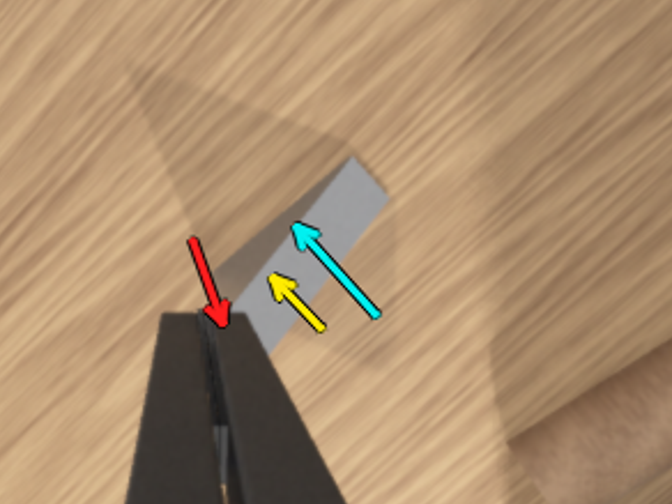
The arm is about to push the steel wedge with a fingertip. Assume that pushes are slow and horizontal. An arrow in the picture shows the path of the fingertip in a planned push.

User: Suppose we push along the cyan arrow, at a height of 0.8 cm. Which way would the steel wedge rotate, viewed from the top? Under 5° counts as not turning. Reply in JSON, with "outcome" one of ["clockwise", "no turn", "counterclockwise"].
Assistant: {"outcome": "counterclockwise"}
